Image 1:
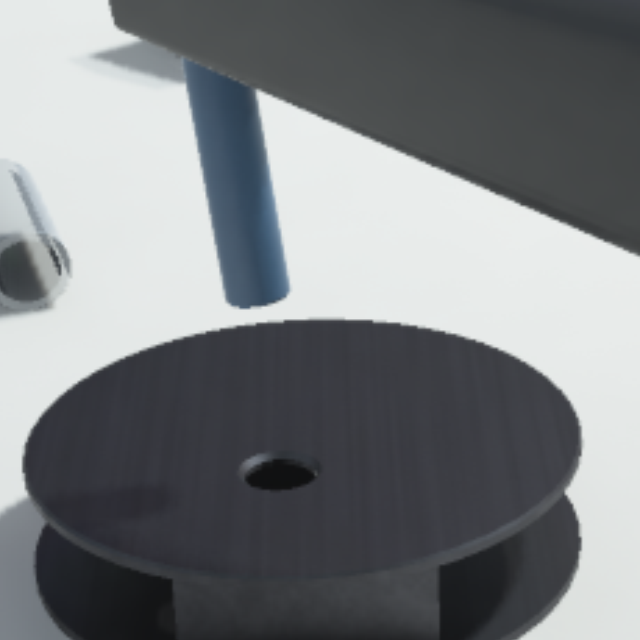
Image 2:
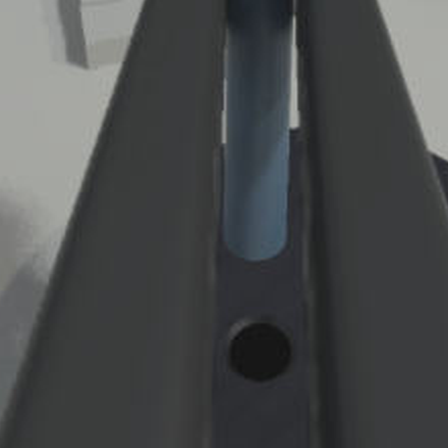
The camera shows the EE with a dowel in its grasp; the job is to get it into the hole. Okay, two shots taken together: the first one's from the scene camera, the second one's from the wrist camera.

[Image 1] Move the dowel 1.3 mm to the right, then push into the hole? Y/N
No. Tilt the dowel's top 6° to the right and 8° nearer to the camera, pivoting on its tip. Then make that move, and guide it straight in.
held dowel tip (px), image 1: (258, 299)
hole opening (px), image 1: (280, 470)
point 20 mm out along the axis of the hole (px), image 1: (271, 325)
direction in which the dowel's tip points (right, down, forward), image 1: [0.13, 0.94, 0.33]
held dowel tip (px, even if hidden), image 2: (254, 240)
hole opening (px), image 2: (260, 348)
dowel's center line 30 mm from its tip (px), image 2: (258, 51)
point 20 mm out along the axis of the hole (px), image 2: (260, 263)
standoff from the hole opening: 23.4 mm
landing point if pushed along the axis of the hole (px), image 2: (255, 340)
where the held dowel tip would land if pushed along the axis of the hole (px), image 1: (269, 469)
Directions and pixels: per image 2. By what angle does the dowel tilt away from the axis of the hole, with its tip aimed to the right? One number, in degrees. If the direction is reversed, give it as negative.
-1
